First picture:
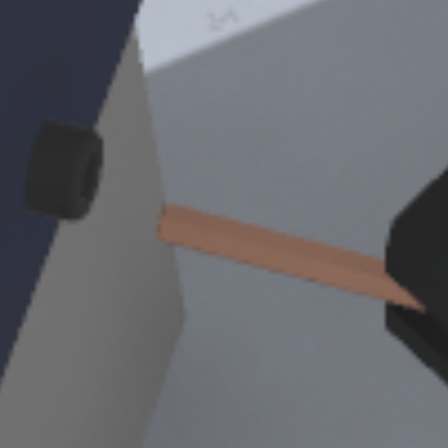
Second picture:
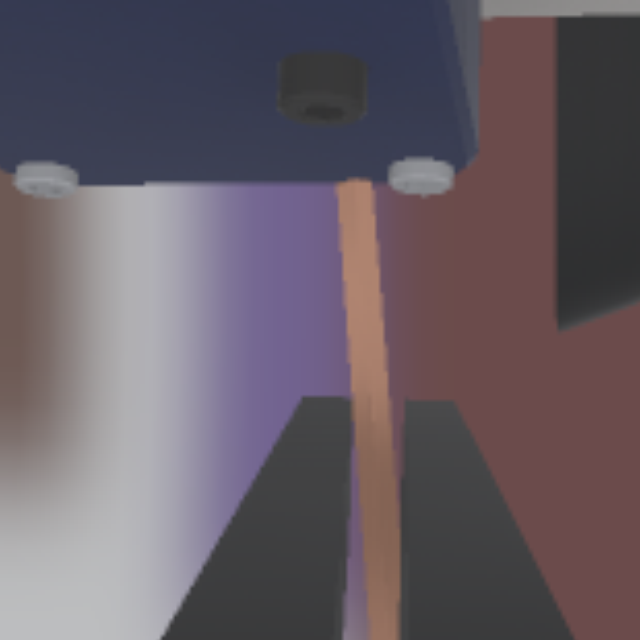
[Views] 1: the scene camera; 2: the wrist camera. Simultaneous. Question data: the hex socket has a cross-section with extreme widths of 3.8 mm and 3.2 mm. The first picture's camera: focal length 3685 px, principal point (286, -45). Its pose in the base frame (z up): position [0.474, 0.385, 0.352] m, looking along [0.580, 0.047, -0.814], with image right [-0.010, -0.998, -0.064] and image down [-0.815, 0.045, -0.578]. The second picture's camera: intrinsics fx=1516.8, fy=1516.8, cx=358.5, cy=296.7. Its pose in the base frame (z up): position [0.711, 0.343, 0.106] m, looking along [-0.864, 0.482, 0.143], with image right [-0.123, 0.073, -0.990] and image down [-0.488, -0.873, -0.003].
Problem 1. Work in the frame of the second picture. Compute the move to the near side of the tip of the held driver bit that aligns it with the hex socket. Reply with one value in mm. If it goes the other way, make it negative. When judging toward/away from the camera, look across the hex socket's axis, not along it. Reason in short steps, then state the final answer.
The second picture: tip at (354, 184), hex socket at (321, 113)
The first picture: tip at (160, 221), hex socket at (89, 176)
Let g be the gap along the axis, d the offset away from the second picture's camera, and s the offset to the right in the second picture
s ≈ 2.7 mm
In the second picture it looks 5.3 mm out along the axis: 0.94 g + 0.33 d = 5.3
In the first picture it looks 2.1 mm across the axis (down is positive): 0.78 d + 0.63 s = 2.1
Solving: g = 5.5 mm, d = 0.5 mm
Answer: +0.5
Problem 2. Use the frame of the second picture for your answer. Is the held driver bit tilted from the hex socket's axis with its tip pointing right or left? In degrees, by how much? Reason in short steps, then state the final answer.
Tip at (354, 184)
30 mm back along its center line: (384, 578)
If it were straight, that would be at (339, 579)
The difference has a component of 44.1 px right
At about 13.78 px/mm, that's 44.1 / 13.78 = 3.2 mm
Its back end leans asin(3.2 / 30) = 6° that way, so its tip points left
Answer: Left, 6 degrees
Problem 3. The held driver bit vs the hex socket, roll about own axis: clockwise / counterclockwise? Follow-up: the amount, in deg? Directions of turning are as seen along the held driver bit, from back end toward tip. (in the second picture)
Hard to tell from this view: probably between 29 degrees clockwise and 2 degrees counterclockwise. I'd look again from closer, or from another side.
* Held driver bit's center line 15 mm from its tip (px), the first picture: (359, 273)
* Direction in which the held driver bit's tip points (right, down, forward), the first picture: [-0.96, -0.25, 0.12]
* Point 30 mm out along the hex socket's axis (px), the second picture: (305, 502)
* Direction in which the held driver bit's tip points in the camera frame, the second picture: [-0.07, -0.97, 0.24]
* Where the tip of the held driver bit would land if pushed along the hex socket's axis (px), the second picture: (356, 116)
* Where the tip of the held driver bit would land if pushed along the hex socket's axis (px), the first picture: (89, 205)
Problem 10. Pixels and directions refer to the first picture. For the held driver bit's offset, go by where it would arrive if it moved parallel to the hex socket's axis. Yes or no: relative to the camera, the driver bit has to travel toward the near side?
Yes
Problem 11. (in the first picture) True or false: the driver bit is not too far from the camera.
False
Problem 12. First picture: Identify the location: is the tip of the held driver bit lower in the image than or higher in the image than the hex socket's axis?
Lower
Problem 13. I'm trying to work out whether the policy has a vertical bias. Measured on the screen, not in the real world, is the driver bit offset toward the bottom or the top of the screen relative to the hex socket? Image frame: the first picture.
Bottom
